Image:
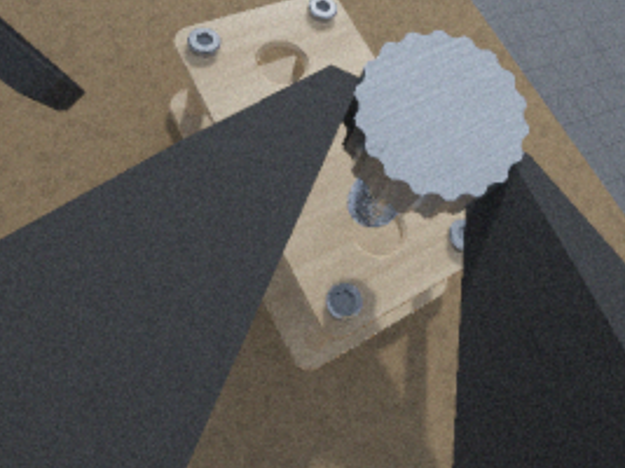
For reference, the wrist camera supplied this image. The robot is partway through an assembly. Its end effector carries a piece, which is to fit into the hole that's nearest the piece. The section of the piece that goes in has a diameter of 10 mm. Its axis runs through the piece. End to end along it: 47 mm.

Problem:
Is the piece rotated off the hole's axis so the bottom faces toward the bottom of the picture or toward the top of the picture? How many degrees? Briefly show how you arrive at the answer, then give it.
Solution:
Bottom at (371, 203)
30 mm back along its center line: (411, 152)
If it were straight, that would be at (420, 126)
The difference has a component of 26.2 px toward the bottom of the picture
At about 5.64 px/mm, that's 26.2 / 5.64 = 4.6 mm
Its rear end leans asin(4.6 / 30) = 9° that way, so its bottom points toward the top of the picture
Answer: 9° up

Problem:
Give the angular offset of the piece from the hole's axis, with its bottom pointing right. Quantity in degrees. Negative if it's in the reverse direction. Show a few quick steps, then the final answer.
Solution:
Bottom at (371, 203)
30 mm back along its center line: (411, 152)
If it were straight, that would be at (420, 126)
The difference has a component of 8.3 px left
At about 6.26 px/mm, that's 8.3 / 6.26 = 1.3 mm
Its rear end leans asin(1.3 / 30) = 2° that way, so its bottom points right
Answer: 2

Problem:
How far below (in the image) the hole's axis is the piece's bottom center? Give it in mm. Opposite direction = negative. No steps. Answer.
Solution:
-0.8

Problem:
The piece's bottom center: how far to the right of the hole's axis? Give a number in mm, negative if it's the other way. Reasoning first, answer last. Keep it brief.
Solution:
Bottom at (371, 203), hole at (378, 229)
Gap along the axis ≈ 9.6 mm
Pushed straight in, it lands at (359, 222)
Its miss has a component of 19.6 px left
Scale that way ≈ 4.9 px/mm
Offset = 19.6 / 4.9 = 4.0 mm
Answer: -4.0
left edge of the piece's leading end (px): (346, 200)
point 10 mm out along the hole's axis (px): (392, 209)
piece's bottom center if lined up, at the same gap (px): (392, 210)
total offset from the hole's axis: 4.1 mm
